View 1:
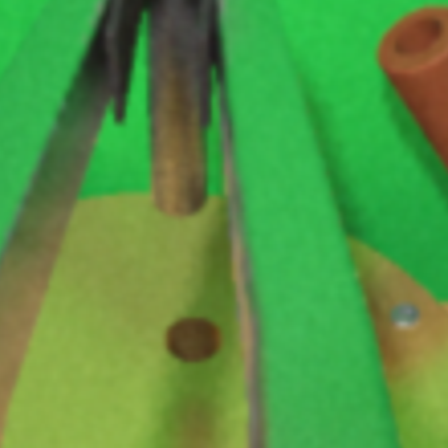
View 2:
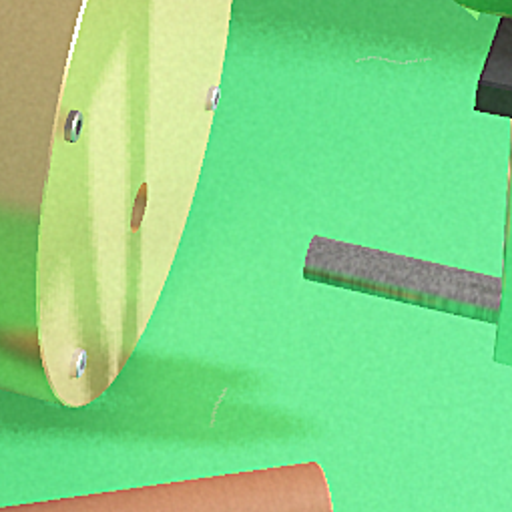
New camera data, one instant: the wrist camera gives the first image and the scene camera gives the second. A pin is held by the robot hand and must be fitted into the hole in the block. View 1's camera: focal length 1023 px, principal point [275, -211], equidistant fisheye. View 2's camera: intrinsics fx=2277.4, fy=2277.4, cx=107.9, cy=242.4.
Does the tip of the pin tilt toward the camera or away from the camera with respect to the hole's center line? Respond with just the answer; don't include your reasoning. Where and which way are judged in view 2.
Away
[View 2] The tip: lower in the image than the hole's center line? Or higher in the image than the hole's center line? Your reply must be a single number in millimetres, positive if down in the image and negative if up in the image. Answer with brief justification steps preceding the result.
Tip at [310, 257], hole at [139, 207]
Gap along the axis ≈ 33.5 mm
Pushed straight in, it lands at [141, 218]
Its miss has a component of 10.2 px down in the image
Scale that way ≈ 5.23 px/mm
Offset = 10.2 / 5.23 = 2.0 mm
=> +2.0
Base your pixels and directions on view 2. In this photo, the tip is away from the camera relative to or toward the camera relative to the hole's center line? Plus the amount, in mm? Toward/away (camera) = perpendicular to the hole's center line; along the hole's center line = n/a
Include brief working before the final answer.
View 2: tip at [310, 257], hole at [139, 207]
View 1: tip at [179, 196], hole at [193, 339]
Let g be the gap along the axis, d the offset away from view 2's camera, and s the offset downward in view 2
s ≈ 2.0 mm
In view 2 it looks 33.4 mm out along the axis: 0.97 g + 0.24 d = 33.4
In view 1 it looks -0.8 mm across the axis (right is positive): -0.61 d + 0.79 s = -0.8
Solving: g = 33.5 mm, d = 3.9 mm
=> Away, 3.9 mm
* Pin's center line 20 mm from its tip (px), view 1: [177, 104]
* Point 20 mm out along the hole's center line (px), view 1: [189, 270]
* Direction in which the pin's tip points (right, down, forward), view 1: [-0.04, 0.90, 0.43]
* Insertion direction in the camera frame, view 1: [-0.02, 0.91, 0.41]
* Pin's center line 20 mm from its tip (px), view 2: [413, 281]
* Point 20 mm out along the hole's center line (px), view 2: [240, 230]
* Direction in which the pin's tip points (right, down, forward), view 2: [-0.93, -0.22, 0.28]
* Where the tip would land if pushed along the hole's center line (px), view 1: [187, 320]
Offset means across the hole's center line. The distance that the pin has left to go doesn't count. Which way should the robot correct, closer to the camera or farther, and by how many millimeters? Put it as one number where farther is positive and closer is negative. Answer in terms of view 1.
-4.2 mm
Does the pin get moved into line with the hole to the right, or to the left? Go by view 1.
right
